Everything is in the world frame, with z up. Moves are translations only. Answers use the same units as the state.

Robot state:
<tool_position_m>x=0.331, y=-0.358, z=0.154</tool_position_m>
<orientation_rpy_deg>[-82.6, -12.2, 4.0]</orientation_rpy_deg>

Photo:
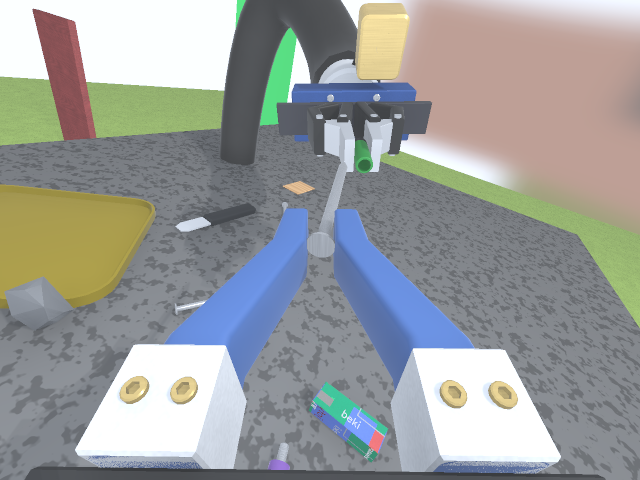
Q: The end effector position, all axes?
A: x=0.331, y=-0.358, z=0.154
